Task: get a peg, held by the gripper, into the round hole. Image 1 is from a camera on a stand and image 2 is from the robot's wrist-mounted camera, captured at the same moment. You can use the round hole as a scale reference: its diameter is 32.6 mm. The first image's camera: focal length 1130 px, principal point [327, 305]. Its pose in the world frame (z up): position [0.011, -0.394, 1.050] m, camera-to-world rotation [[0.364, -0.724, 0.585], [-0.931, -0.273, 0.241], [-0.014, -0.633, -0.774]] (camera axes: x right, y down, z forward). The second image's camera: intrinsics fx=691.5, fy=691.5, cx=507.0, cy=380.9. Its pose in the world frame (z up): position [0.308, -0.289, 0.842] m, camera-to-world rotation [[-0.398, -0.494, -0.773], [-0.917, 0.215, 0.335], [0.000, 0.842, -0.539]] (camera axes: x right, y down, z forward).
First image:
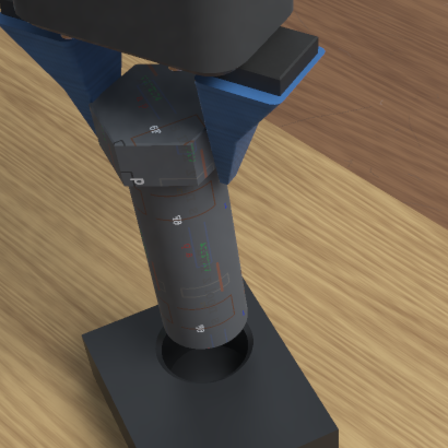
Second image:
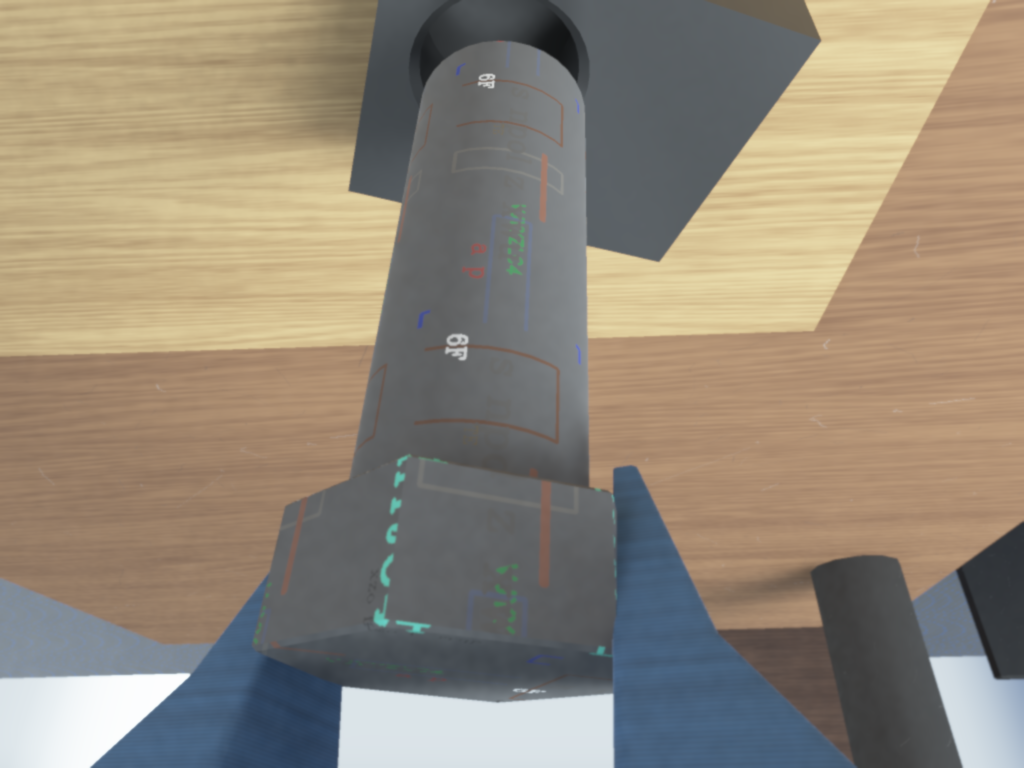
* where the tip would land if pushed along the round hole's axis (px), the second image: [502, 69]
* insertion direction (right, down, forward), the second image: [0.00, -0.84, 0.54]
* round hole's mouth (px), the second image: [499, 78]
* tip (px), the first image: [205, 316]
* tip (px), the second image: [502, 118]
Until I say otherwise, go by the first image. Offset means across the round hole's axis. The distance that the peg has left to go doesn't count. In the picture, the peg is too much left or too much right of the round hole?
Too much right
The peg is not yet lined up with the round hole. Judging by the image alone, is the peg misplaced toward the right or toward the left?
Toward the right
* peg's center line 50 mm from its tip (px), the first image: [185, 217]
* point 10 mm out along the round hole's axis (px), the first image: [201, 327]
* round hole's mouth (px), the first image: [204, 343]
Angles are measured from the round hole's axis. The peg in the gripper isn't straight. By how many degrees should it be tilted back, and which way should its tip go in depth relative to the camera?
2°, tip away from the camera
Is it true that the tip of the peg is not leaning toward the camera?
No
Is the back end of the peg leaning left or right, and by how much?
Left, 2°
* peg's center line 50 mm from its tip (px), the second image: [484, 331]
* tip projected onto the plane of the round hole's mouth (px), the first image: [209, 341]
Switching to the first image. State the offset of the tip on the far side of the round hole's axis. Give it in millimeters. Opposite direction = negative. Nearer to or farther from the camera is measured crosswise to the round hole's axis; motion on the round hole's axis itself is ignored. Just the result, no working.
+0.4
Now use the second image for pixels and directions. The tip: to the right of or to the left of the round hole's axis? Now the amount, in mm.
right, 0.7 mm
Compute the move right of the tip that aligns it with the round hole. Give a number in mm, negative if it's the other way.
-0.7
